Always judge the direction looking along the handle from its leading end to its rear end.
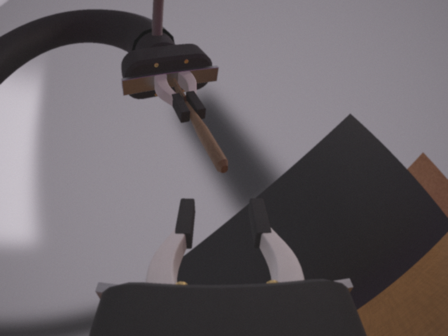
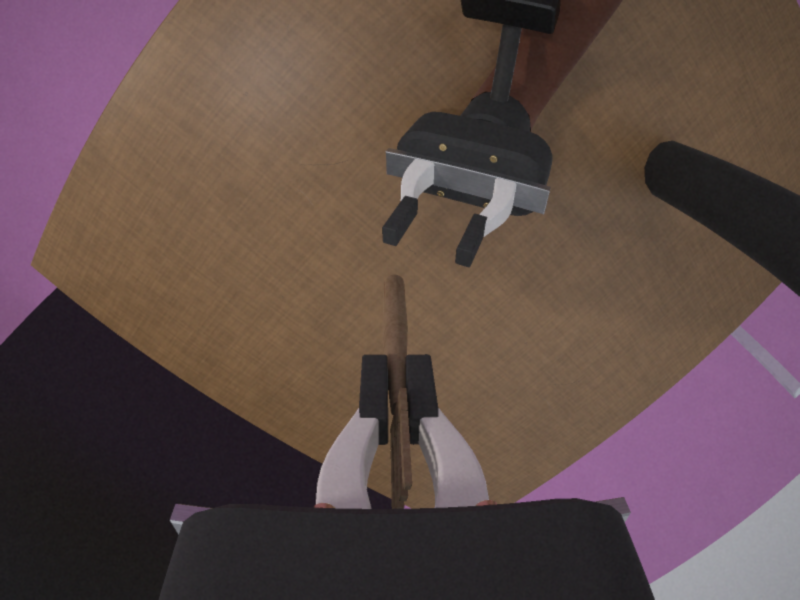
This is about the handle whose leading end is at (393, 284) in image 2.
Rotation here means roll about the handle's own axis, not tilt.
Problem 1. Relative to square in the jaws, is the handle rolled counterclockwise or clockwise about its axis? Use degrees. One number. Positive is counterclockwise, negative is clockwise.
9
